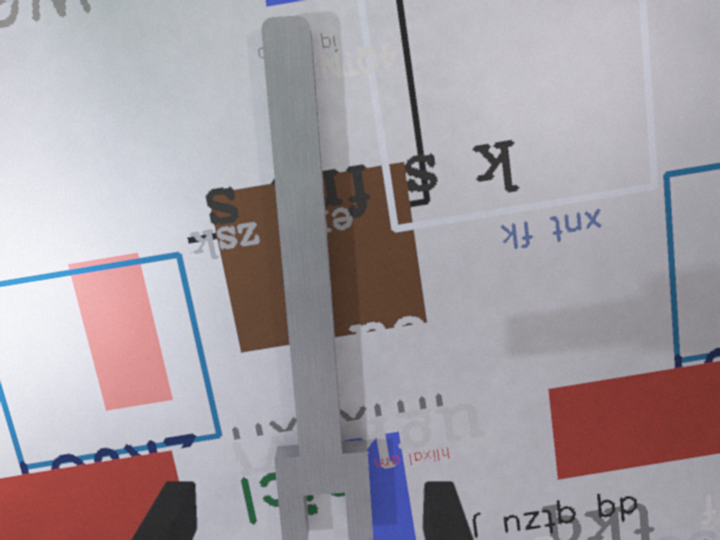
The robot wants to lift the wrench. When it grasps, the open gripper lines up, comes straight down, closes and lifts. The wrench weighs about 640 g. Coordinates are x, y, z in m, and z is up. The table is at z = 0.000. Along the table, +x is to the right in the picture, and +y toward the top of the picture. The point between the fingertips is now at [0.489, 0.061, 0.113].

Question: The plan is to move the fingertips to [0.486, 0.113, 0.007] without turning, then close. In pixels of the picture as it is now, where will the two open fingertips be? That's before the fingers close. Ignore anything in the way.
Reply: [246, 276] and [387, 277]

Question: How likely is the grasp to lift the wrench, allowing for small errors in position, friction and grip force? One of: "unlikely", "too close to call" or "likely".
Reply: likely

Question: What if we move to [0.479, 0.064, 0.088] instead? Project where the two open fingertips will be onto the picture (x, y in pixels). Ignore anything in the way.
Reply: [189, 453] and [384, 453]

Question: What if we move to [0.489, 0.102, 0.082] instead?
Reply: [217, 344] and [412, 346]

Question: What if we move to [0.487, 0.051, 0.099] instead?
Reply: [206, 505] and [409, 505]

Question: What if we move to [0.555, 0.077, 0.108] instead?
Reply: [411, 444] and [626, 445]

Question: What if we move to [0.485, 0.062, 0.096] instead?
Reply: [198, 470] and [401, 471]
